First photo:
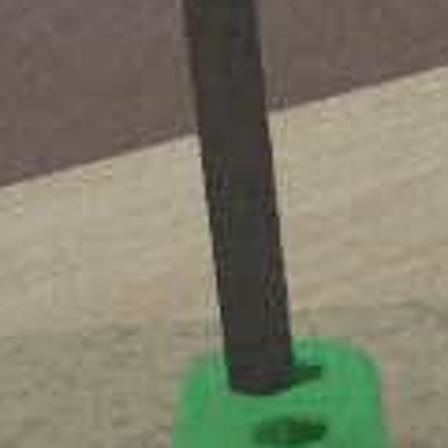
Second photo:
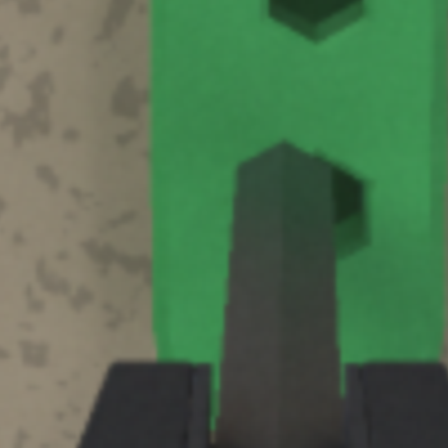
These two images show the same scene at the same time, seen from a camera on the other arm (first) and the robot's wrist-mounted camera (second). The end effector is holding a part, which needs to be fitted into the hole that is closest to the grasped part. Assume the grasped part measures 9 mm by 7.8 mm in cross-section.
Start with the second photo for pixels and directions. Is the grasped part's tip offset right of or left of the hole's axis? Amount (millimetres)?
3 mm left
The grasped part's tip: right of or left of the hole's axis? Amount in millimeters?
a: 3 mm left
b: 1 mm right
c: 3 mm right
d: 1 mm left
a
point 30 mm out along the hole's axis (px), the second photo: [320, 305]
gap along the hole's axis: 5 mm
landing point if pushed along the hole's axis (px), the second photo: [283, 177]
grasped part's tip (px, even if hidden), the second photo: [283, 190]
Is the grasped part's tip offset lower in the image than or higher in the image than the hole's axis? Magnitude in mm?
3 mm higher
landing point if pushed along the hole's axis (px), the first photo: [267, 423]
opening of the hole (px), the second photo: [316, 211]
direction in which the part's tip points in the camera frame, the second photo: [0.01, -0.26, 0.97]
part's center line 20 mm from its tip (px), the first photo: [245, 224]
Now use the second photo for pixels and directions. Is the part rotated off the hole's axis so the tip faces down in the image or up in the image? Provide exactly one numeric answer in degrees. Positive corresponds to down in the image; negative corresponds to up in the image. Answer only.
-4
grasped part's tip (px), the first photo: [263, 383]
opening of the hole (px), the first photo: [290, 430]
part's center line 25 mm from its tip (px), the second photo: [282, 289]
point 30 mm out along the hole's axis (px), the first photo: [265, 183]
